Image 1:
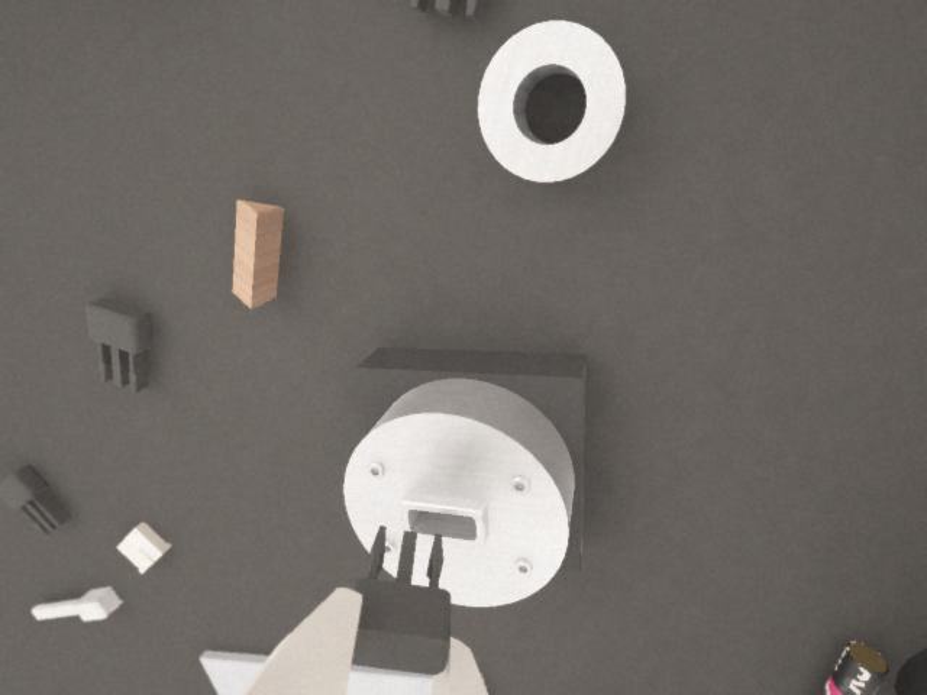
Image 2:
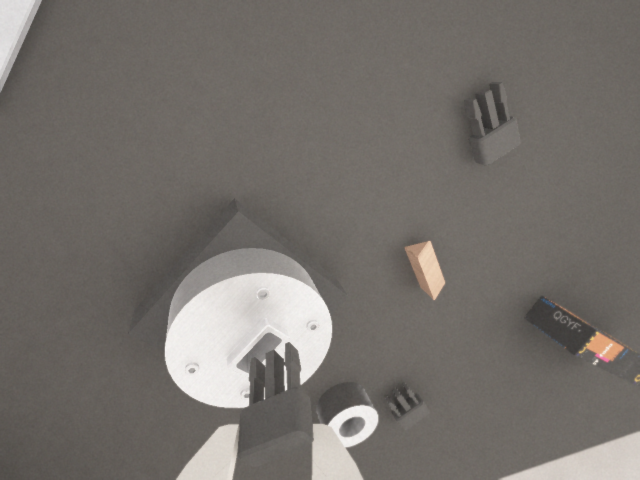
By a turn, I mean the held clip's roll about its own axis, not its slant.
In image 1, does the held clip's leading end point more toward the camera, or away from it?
Away
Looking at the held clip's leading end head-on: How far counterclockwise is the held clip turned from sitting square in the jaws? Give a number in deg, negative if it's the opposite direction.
-28.4
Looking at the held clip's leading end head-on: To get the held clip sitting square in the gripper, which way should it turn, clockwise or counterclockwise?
Counterclockwise
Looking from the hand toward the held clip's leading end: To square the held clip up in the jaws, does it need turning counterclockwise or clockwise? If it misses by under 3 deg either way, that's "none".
Clockwise
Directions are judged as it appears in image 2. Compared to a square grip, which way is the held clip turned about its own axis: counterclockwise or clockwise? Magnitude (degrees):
28.4 deg counterclockwise
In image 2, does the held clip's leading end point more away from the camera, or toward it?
Away
